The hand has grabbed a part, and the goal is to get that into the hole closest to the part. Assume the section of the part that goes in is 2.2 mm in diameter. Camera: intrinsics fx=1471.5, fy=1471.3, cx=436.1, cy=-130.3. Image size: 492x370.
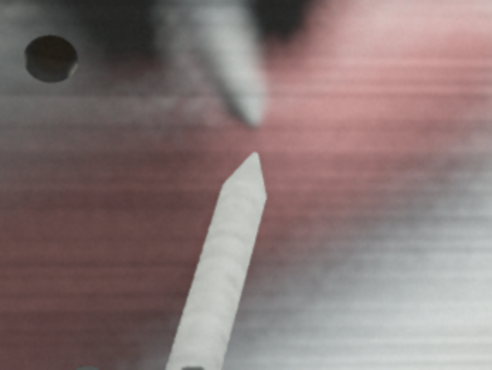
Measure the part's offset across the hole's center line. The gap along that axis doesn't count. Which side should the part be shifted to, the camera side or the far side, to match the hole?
The camera side, 3.2 mm.

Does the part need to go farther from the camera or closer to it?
Closer to the camera, by 3.2 mm.

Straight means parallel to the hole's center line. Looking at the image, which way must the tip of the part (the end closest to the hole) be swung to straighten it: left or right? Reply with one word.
left

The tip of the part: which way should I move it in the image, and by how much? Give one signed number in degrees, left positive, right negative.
8°

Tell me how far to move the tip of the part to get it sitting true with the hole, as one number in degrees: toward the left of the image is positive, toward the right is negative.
8°

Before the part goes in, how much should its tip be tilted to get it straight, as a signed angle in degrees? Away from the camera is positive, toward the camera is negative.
+6°

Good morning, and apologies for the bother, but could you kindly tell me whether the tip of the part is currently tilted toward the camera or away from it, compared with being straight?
Toward

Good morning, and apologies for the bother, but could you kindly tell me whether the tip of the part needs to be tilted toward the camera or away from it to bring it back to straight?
Away

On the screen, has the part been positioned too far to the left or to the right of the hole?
It has been positioned too far to the right.

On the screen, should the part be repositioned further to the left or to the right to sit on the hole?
It should be repositioned further to the left.

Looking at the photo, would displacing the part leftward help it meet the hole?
Yes
